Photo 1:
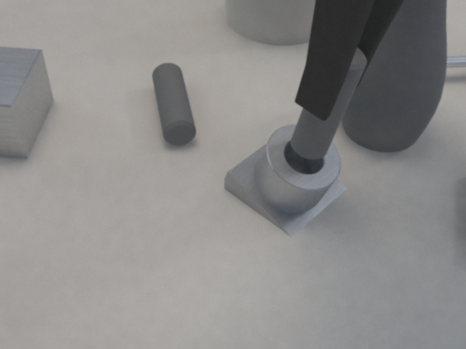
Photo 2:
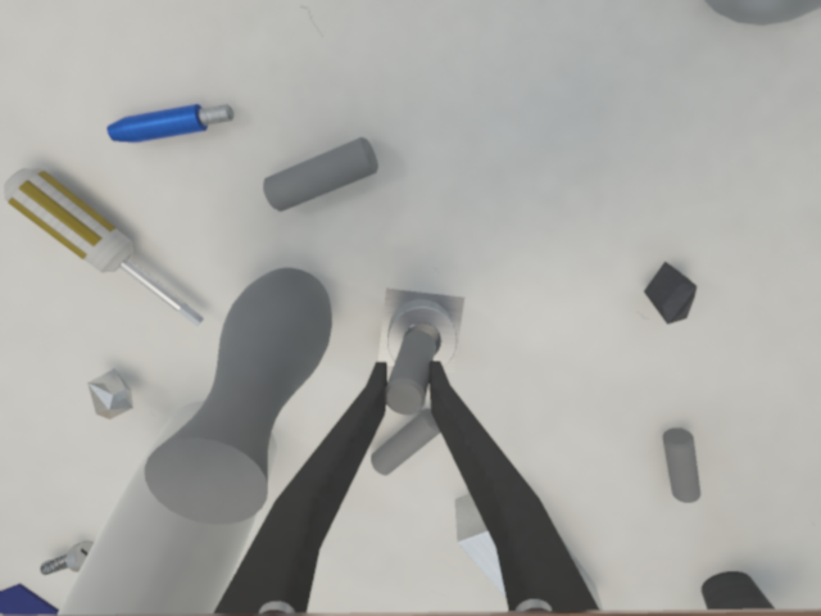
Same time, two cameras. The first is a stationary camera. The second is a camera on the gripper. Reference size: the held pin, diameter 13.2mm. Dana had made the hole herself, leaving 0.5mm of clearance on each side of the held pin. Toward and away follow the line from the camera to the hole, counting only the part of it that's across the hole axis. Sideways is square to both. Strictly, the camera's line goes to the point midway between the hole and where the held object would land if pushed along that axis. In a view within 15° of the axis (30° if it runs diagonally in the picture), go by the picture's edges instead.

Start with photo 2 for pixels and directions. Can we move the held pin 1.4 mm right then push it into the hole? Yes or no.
No. Tilt the held pin's tail end 9 deg right and 8 deg closer to the camera, pivoting on its tip. Then make that move, and push it straight in.
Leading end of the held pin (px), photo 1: (307, 148)
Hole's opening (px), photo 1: (304, 155)
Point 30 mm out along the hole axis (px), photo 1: (337, 104)
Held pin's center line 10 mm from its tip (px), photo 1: (316, 127)
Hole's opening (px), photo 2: (422, 341)
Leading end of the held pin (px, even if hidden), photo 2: (419, 345)
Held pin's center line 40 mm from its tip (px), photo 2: (404, 397)
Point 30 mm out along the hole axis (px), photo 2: (425, 364)
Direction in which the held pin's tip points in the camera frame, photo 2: [0.13, -0.34, 0.93]
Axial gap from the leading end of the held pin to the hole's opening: 2.9 mm
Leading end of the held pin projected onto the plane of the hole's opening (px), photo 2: (418, 343)
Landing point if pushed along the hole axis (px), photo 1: (305, 152)
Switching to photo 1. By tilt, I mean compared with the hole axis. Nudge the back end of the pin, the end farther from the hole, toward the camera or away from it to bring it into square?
Toward the camera
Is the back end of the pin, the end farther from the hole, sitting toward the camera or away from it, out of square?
Away from it
